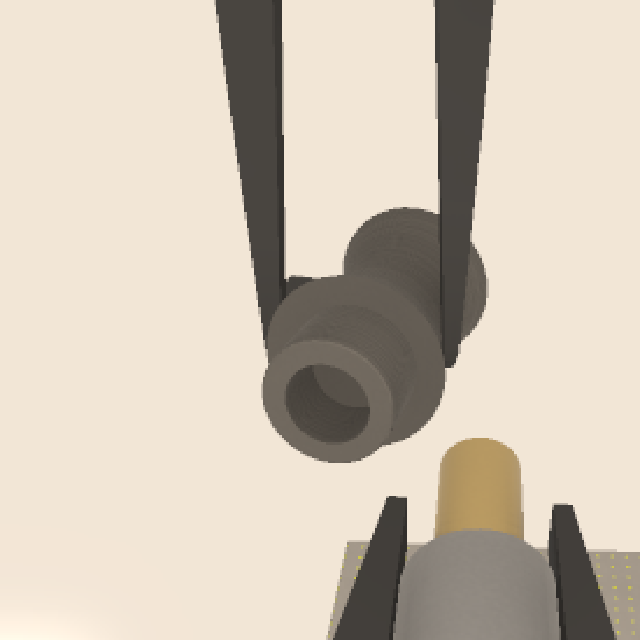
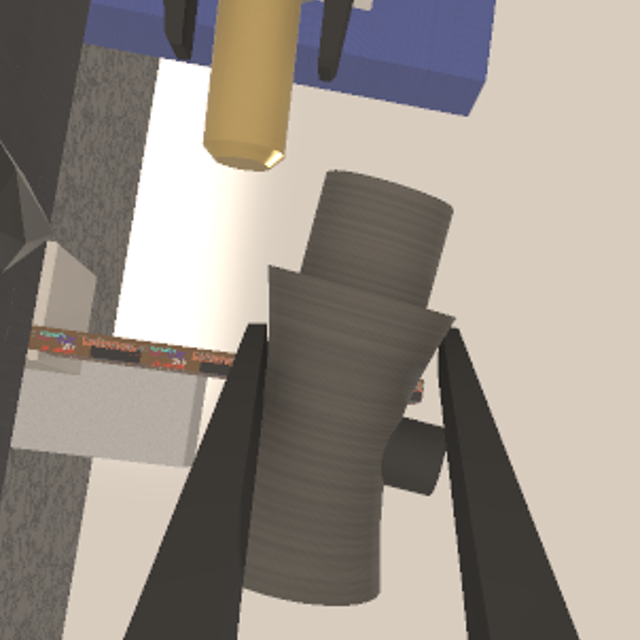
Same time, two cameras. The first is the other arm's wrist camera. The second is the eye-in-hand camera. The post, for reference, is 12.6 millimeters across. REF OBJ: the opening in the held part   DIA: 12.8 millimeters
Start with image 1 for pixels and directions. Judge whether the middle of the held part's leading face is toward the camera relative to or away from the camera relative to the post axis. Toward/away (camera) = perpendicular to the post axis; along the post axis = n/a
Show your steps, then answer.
Image 1: leading end at (327, 405), post at (480, 465)
Image 2: leading end at (391, 190), post at (242, 164)
Let g be the gap along the axis, d the offset away from image 1's camera, and s the offset to the right in image 1
s ≈ -23.9 mm
In image 1 it looks 8.3 mm out along the axis: 0.54 g - 0.83 d - 0.12 s = 8.3
In image 2 it looks 0.3 mm out along the axis: 0.98 g + 0.2 d + 0.05 s = 0.3
Solving: g = 2.5 mm, d = -4.9 mm
So: Toward

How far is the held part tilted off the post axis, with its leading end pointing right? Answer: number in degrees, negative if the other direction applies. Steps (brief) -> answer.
Leading end at (327, 405)
50 mm back along its center line: (404, 298)
If it were straight, that would be at (362, 274)
The difference has a component of 43.8 px right
At about 5.38 px/mm, that's 43.8 / 5.38 = 8.1 mm
Its tail end leans asin(8.1 / 50) = 9° that way, so its leading end points left
So: -9

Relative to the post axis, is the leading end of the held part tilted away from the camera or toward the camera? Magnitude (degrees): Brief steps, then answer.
Leading end at (327, 405)
50 mm back along its center line: (404, 298)
If it were straight, that would be at (362, 274)
The difference has a component of 14.8 px away from the camera
At about 4.93 px/mm, that's 14.8 / 4.93 = 3.0 mm
Its tail end leans asin(3.0 / 50) = 3° that way, so its leading end points toward the camera
So: Toward, 3°
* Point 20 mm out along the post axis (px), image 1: (481, 401)
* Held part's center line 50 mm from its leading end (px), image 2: (305, 505)
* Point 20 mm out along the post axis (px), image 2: (228, 291)
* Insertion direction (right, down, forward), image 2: [0.11, -0.99, 0.01]
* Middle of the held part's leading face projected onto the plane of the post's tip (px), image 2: (392, 174)
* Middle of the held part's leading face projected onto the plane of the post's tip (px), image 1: (325, 413)

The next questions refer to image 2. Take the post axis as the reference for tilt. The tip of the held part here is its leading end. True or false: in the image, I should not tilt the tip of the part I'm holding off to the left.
False

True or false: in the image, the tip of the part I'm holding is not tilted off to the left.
True
